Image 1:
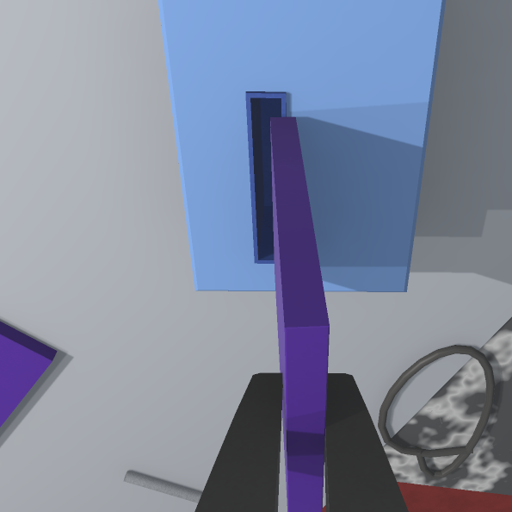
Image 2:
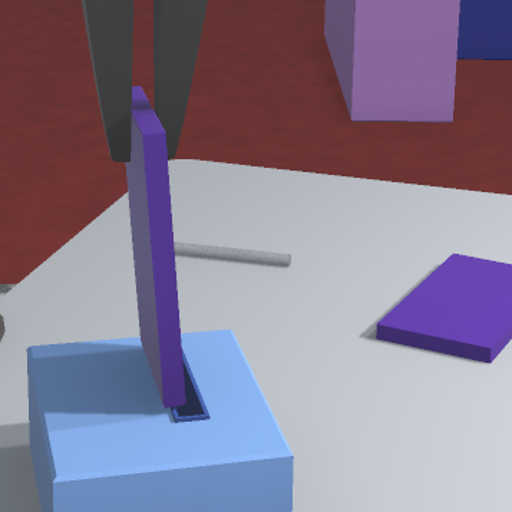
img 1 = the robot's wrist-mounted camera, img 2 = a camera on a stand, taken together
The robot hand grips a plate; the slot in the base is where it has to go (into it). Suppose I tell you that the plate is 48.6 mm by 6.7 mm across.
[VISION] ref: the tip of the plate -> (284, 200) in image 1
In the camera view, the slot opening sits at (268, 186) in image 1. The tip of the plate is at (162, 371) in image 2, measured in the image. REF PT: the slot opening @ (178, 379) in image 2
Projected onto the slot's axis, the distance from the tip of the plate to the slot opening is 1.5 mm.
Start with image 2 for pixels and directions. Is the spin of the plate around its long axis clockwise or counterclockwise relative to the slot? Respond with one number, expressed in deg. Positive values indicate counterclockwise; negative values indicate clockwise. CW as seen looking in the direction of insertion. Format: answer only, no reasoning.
0

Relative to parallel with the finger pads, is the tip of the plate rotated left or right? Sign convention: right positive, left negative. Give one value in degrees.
4

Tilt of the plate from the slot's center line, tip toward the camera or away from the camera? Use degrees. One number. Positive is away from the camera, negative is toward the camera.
1

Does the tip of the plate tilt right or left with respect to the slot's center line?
Right

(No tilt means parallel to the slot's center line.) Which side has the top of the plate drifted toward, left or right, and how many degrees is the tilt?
Left, 4°

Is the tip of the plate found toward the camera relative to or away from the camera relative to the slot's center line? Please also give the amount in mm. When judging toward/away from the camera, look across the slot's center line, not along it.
Away, 3 mm
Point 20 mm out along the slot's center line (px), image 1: (264, 221)
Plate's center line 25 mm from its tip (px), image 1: (288, 246)
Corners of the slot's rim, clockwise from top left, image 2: (153, 348), (177, 346), (205, 414), (178, 417)
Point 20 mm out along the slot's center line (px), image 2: (178, 322)
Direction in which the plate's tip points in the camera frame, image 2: [0.02, 0.94, 0.34]
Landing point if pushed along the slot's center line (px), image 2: (162, 376)
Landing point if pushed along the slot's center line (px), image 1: (284, 198)

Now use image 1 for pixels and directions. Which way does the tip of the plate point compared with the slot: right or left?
Left

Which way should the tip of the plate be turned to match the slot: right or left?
Right
